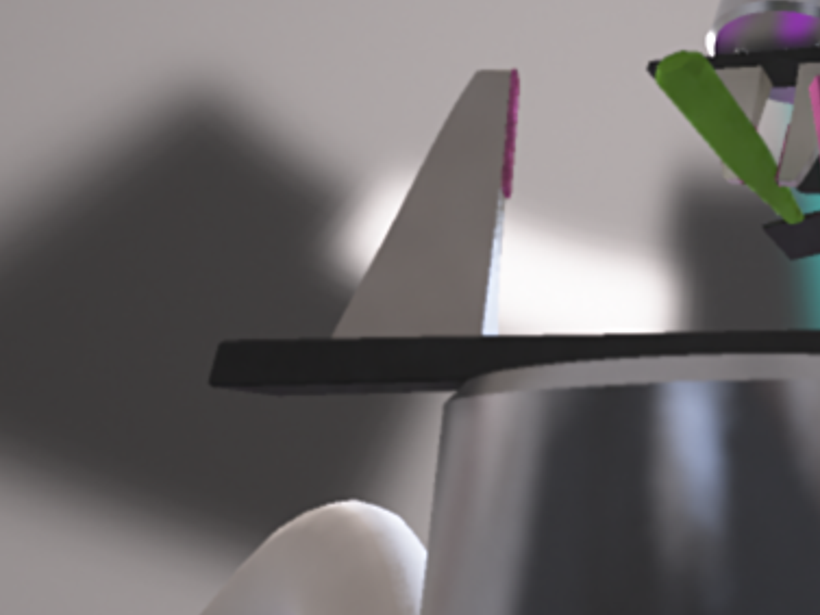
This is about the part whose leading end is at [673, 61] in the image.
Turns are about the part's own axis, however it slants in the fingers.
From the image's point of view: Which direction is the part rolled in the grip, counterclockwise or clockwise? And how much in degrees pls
counterclockwise, 20 deg

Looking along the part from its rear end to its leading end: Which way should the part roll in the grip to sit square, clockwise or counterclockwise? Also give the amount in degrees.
counterclockwise, 20 deg

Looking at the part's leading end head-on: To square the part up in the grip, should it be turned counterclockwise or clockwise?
clockwise

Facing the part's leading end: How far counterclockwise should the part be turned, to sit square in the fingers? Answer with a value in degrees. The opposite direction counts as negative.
-20

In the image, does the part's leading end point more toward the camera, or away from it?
toward
